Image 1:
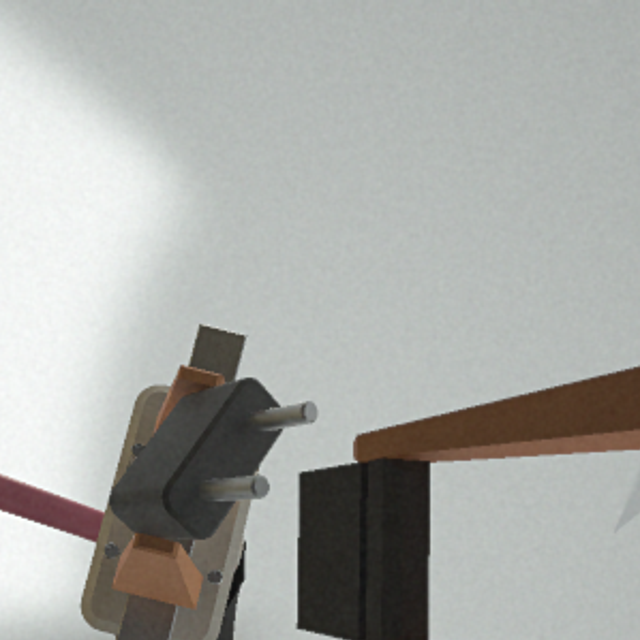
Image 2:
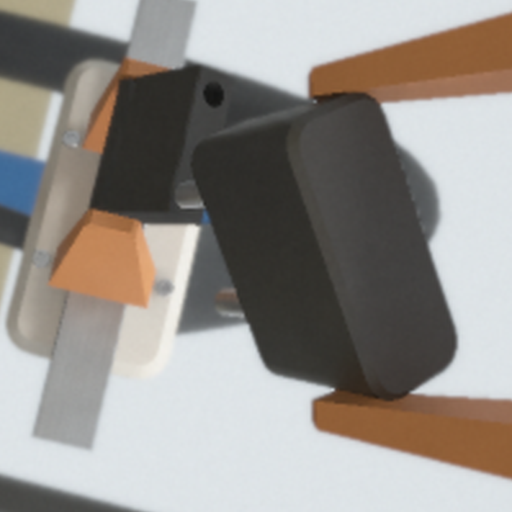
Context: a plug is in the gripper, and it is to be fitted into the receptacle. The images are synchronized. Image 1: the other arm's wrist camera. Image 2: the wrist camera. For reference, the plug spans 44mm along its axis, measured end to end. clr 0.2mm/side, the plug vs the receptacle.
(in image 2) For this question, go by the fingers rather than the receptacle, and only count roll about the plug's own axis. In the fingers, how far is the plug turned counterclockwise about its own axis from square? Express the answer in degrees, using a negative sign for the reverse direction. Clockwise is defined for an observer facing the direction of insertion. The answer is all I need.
22.2
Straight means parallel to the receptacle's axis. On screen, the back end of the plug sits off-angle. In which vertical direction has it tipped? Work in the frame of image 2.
Up
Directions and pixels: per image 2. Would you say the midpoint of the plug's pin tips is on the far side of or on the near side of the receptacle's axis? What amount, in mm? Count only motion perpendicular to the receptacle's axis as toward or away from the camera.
Near side, 7 mm
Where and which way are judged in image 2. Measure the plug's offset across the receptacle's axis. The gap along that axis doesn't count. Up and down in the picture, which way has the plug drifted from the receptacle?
Down
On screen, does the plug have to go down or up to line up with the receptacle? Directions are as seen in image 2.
Up
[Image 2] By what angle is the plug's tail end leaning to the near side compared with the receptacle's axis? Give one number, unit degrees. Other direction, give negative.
11.6
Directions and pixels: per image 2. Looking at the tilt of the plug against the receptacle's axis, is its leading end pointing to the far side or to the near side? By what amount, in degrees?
Far side, 11.6°
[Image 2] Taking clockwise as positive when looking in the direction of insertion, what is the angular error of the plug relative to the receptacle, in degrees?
-37.7°
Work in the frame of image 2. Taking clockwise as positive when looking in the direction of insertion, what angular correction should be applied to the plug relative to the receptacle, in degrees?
37.7°
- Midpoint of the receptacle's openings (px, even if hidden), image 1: (317, 550)
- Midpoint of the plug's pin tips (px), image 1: (287, 448)
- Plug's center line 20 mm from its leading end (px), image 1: (225, 456)
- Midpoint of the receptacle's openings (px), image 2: (202, 145)
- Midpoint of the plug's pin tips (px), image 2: (205, 249)
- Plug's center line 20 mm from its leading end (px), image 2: (271, 248)
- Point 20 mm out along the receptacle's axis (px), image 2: (283, 138)
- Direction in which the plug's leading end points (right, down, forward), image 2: [-0.42, 0.01, 0.91]
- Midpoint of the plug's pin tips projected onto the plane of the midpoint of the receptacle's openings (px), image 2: (171, 247)
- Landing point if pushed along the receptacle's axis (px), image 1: (311, 442)
